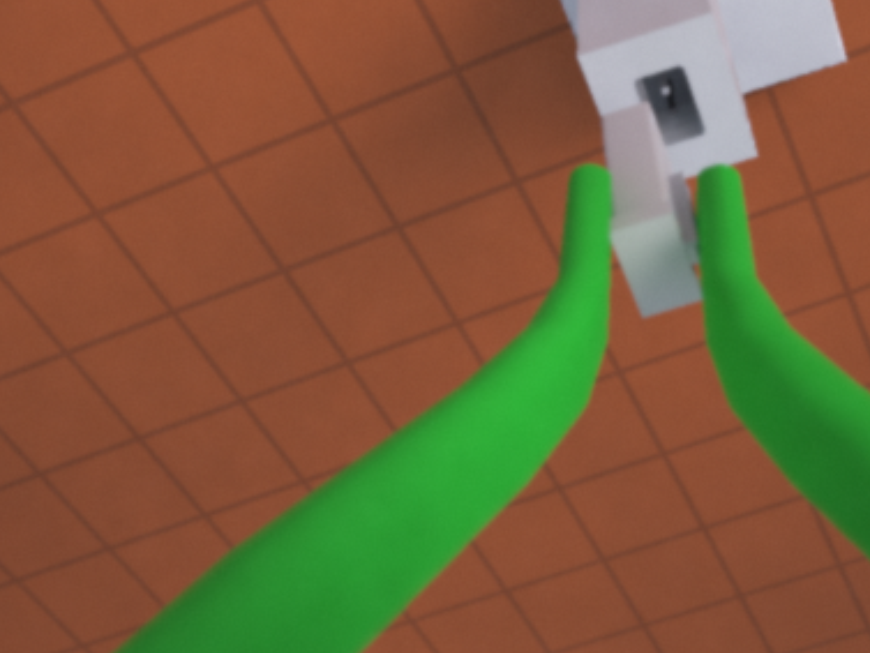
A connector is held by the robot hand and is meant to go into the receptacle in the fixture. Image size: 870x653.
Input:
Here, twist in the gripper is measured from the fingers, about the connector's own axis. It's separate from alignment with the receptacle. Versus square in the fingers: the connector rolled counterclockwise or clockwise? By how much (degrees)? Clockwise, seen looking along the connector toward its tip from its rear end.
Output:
Counterclockwise, 17.6 degrees
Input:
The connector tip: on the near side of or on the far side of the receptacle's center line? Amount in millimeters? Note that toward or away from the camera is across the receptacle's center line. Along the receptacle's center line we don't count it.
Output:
Far side, 0.8 mm
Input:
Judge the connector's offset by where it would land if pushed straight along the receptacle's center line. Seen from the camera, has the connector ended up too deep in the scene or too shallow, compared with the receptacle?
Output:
Too deep
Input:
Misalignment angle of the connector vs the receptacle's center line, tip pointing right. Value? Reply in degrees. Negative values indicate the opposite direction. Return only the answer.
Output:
-2.4
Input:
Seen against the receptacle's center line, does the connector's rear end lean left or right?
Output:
Right
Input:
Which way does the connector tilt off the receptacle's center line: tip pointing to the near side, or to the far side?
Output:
Near side
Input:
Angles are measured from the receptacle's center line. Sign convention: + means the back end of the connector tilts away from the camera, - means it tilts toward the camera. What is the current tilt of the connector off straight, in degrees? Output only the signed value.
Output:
+2.3
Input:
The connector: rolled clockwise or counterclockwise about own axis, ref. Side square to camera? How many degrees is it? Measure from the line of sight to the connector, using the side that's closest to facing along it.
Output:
Counterclockwise, 9.6 degrees
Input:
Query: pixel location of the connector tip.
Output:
(636, 140)
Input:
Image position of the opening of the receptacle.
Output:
(670, 107)
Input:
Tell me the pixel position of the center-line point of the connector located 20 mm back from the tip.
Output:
(655, 259)
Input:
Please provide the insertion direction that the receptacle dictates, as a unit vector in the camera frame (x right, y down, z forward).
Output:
[-0.04, -0.52, 0.85]
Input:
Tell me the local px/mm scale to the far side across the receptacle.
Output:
8.8
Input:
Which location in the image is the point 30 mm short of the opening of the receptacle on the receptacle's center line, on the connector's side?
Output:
(693, 275)
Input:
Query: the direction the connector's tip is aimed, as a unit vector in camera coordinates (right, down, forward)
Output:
[-0.08, -0.55, 0.83]
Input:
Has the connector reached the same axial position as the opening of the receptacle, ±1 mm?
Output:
No
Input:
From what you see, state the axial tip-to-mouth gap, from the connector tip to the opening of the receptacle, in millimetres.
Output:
4.8 mm
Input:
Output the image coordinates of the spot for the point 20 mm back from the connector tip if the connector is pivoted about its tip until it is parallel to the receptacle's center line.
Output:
(645, 252)
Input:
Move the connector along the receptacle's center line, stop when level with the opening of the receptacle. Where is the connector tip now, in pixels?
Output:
(634, 118)
